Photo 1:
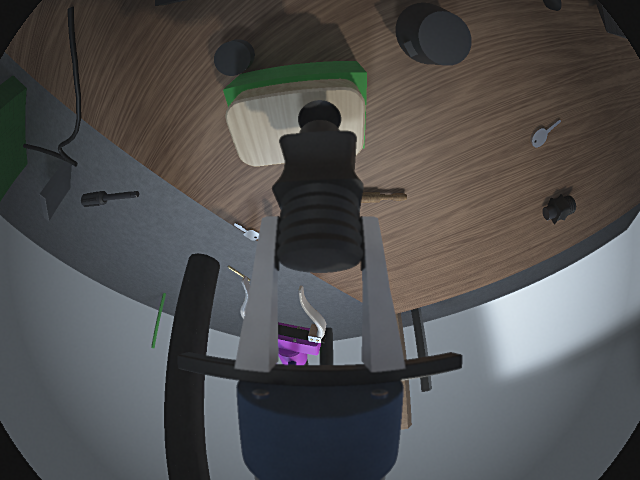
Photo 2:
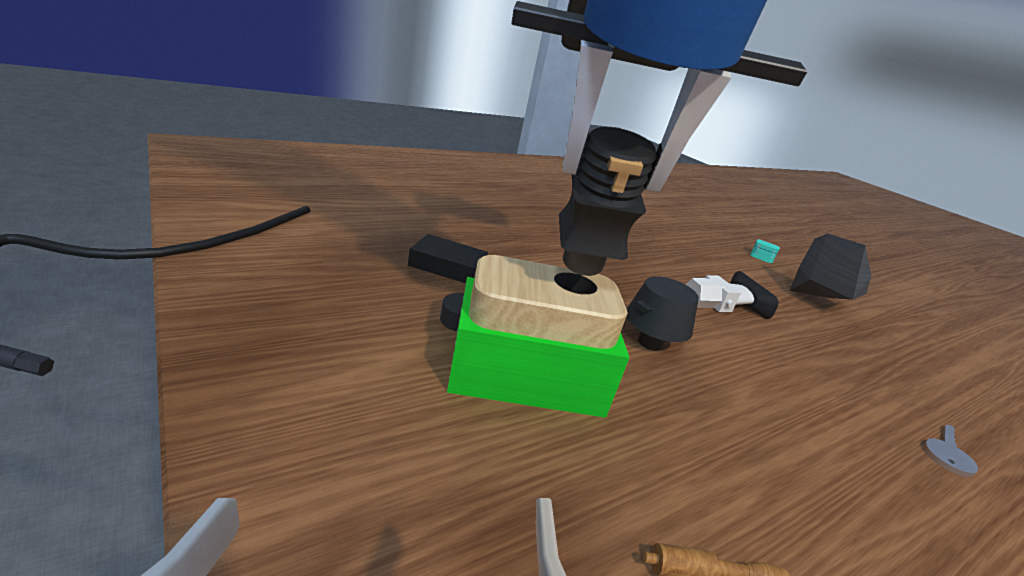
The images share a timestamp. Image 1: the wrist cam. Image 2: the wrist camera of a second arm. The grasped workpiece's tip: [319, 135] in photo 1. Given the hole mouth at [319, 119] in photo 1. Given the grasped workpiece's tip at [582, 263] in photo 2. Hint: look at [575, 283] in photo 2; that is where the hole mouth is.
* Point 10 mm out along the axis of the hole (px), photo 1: [319, 127]
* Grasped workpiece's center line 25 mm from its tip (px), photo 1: [319, 172]
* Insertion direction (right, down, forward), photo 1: [-0.01, -0.82, 0.57]
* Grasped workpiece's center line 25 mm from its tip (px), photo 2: [596, 221]
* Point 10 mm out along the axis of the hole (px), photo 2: [580, 266]
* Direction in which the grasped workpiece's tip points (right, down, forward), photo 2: [-0.17, 0.74, 0.65]
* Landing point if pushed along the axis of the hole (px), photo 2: [575, 285]
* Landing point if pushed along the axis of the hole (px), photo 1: [319, 124]

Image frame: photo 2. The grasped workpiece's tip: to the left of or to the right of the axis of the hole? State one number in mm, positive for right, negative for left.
0

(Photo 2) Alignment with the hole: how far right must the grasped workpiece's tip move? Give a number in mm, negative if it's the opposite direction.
0

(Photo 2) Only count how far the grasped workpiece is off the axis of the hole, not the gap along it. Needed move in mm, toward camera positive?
-3 mm

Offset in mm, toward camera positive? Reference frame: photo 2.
3 mm

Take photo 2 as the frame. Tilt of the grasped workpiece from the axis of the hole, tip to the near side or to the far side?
Far side

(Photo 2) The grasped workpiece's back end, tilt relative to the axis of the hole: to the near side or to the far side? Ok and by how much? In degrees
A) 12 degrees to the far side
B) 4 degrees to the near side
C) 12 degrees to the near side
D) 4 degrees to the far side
C
